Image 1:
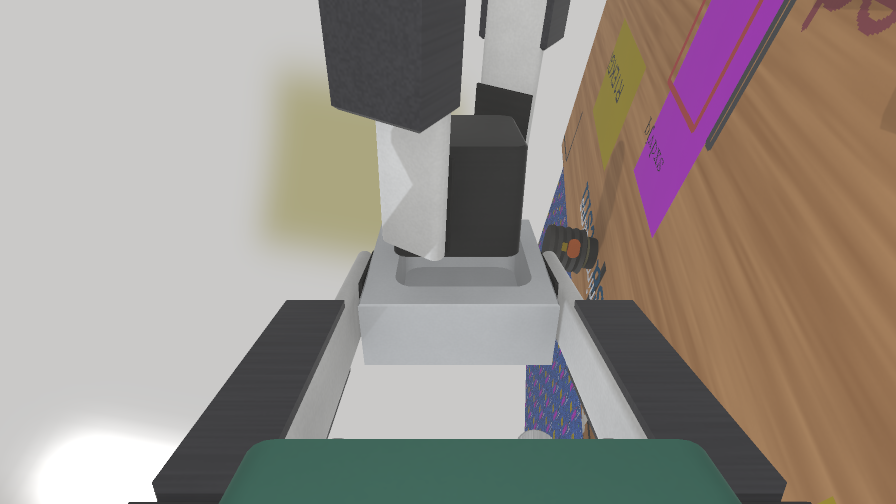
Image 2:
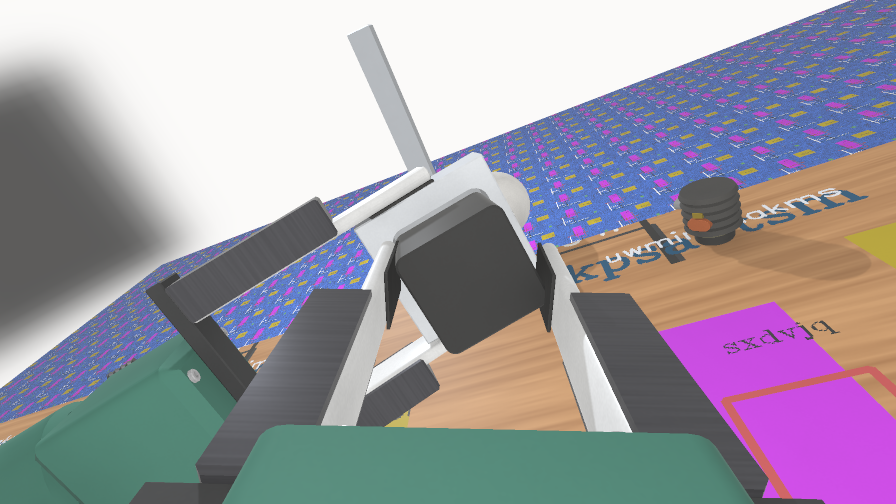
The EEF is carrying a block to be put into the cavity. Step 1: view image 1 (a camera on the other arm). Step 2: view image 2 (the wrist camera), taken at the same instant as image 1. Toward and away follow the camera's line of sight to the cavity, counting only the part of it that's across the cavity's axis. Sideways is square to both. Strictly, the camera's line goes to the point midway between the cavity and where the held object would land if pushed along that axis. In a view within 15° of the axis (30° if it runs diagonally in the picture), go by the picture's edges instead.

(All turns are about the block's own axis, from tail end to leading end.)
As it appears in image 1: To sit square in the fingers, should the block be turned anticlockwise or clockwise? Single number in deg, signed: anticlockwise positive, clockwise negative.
-30
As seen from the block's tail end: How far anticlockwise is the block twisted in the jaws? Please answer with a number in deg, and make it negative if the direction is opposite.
+30
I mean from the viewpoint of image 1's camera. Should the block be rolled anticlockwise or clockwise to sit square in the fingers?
clockwise
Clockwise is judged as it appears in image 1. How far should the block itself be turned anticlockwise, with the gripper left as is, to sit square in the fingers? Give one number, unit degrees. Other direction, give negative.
-30
